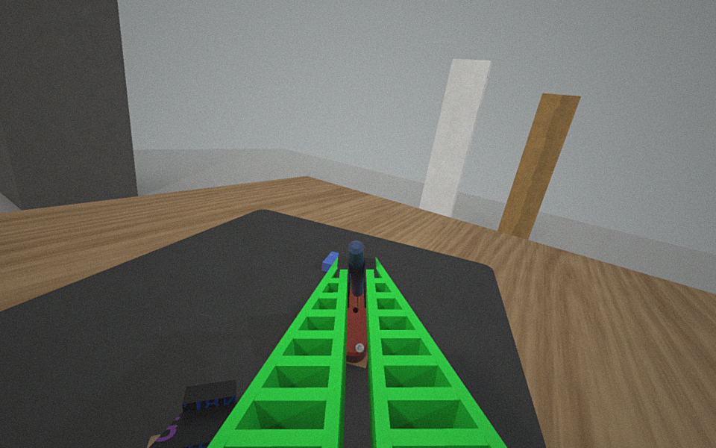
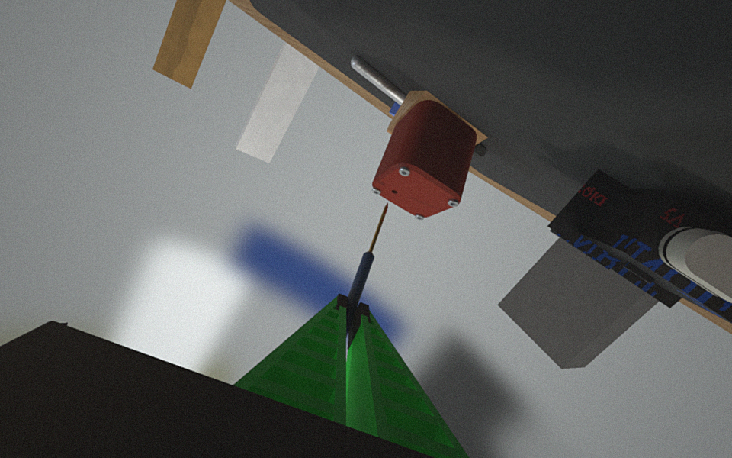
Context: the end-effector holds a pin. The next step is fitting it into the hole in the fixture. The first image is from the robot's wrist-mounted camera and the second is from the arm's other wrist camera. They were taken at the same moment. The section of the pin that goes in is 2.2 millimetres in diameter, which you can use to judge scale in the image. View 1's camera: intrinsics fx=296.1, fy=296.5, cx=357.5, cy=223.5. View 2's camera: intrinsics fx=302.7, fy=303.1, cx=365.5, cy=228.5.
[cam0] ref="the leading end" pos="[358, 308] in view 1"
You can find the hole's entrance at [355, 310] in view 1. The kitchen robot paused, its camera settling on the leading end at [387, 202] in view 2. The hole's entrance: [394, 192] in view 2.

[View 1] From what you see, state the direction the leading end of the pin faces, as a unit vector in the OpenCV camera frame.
[0.01, 0.52, 0.85]
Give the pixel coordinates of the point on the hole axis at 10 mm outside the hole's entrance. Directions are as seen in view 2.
[389, 206]
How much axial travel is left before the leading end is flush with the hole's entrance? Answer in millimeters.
9 mm
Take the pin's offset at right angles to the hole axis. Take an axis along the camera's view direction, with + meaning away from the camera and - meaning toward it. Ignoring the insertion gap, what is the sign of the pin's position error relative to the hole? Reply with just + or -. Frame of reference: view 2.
-
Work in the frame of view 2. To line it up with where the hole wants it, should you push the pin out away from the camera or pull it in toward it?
Push out
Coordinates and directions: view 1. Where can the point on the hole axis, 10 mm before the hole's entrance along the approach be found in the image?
[355, 306]
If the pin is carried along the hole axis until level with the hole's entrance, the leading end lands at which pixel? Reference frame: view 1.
[357, 311]
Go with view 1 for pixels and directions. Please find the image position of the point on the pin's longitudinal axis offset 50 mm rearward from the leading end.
[357, 280]
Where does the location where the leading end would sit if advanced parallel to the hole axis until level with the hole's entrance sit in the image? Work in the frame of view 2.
[392, 190]
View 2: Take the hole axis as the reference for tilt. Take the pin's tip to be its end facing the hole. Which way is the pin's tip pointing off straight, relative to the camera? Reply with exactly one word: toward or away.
toward
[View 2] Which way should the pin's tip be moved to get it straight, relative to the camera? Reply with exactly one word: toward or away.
away
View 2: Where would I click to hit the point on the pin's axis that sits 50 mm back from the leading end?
[358, 284]
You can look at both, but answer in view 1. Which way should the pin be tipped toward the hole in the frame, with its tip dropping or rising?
rising
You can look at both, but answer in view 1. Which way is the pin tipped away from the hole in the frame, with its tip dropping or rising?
dropping
